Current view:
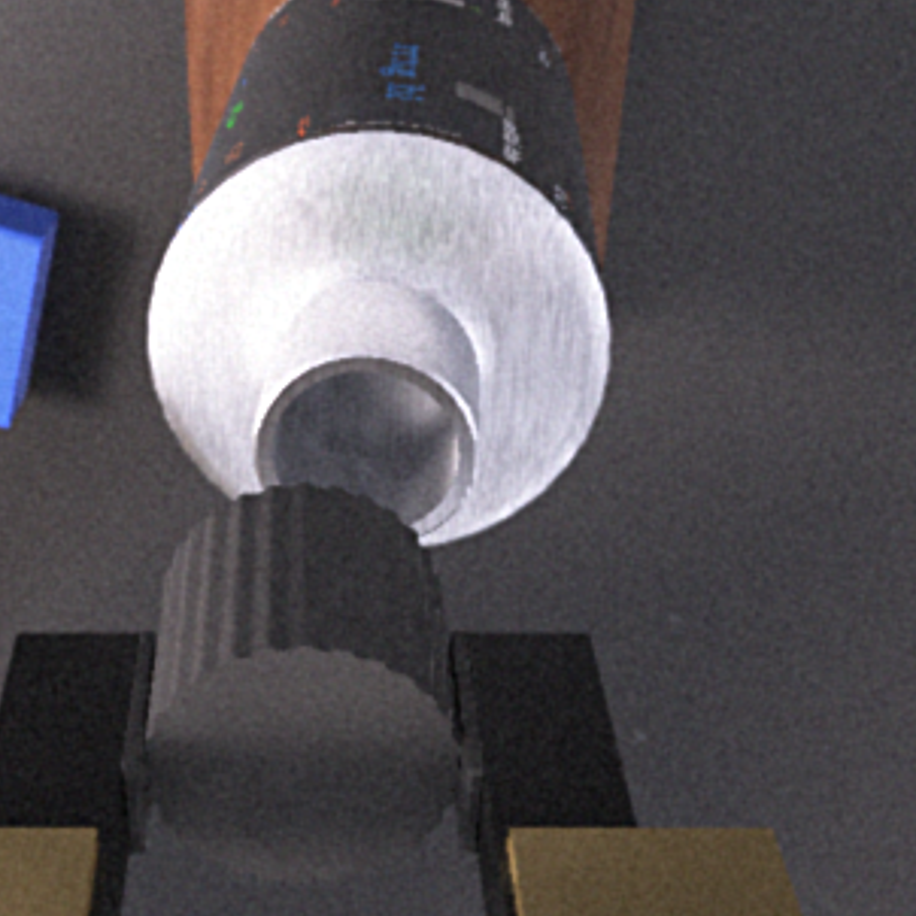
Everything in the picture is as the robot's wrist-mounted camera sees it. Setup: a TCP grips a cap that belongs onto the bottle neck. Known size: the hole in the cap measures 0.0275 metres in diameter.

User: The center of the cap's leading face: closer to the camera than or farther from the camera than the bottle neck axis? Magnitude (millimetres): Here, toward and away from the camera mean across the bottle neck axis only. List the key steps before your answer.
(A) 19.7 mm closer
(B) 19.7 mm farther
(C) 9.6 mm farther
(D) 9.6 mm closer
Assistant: Leading end at (302, 601), bottle neck at (364, 455)
Gap along the axis ≈ 17.1 mm
Pushed straight on, it lands at (315, 518)
Its miss has a component of 68.2 px farther from the camera
Scale that way ≈ 7.14 px/mm
Offset = 68.2 / 7.14 = 9.6 mm
=> C
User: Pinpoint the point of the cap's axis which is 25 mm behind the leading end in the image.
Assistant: (302, 749)
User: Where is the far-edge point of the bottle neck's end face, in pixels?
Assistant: (351, 545)
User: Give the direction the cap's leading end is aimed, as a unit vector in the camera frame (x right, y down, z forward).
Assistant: [0.00, -0.61, 0.80]
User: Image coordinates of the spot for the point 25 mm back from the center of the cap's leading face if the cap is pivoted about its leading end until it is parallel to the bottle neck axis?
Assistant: (279, 749)
